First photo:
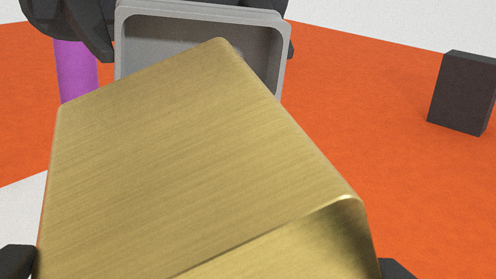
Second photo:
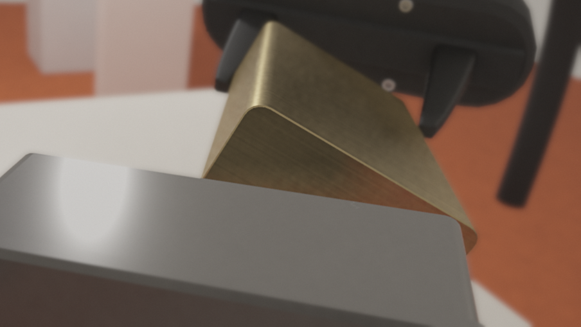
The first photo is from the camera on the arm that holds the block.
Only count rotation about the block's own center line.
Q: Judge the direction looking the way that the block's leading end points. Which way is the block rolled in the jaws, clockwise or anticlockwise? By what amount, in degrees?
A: Anticlockwise, 23.9°
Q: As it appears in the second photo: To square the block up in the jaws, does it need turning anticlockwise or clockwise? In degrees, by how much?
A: Anticlockwise, 23.9°
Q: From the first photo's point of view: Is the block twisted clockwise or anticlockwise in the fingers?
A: Anticlockwise
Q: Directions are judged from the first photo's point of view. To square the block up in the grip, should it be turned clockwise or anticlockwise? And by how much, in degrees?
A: Clockwise, 23.9°
